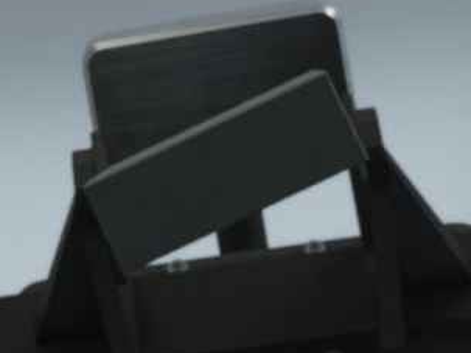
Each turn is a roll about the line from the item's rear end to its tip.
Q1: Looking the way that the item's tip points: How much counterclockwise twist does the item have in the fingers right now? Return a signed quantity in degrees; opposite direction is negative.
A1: -17
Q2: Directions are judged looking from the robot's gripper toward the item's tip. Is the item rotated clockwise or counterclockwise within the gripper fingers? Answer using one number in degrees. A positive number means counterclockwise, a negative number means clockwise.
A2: -17
